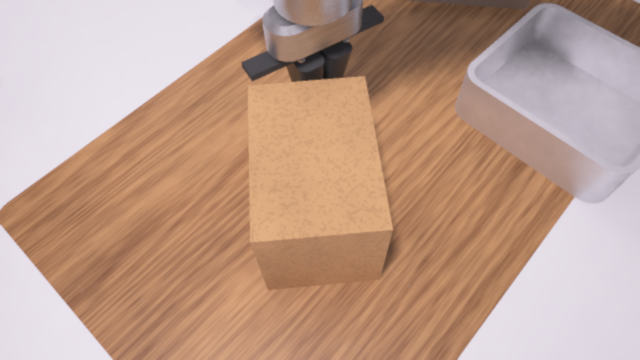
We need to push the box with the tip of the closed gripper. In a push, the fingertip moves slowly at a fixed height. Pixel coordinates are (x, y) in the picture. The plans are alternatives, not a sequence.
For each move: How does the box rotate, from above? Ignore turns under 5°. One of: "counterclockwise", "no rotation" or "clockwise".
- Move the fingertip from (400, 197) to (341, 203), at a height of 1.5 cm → no rotation
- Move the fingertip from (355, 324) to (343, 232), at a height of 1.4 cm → counterclockwise
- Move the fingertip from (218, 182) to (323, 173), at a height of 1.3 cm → clockwise
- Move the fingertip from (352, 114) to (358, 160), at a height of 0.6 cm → clockwise
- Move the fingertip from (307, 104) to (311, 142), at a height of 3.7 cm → no rotation
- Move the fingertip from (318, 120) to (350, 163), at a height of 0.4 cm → clockwise
